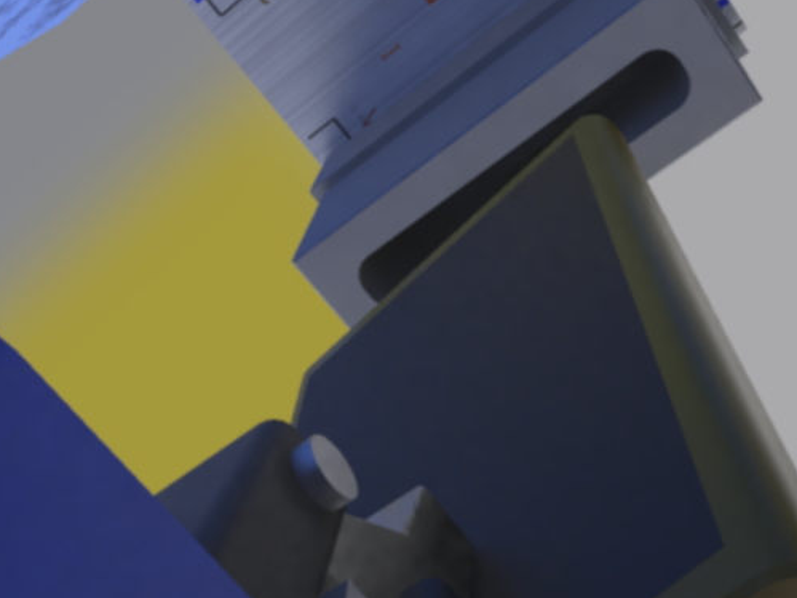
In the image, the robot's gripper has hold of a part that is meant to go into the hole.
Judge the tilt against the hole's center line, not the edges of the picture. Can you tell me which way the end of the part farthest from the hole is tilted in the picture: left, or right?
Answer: Right
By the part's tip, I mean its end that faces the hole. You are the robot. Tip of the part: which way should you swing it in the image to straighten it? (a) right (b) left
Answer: a
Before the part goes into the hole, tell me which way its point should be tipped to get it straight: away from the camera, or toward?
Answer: Toward
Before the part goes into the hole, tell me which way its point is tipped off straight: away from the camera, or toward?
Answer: Away
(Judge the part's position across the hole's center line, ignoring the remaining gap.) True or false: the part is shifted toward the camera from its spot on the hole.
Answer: False
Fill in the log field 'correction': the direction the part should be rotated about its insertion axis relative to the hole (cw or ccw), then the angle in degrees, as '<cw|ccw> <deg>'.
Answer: cw 5.8
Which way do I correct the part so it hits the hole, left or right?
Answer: right
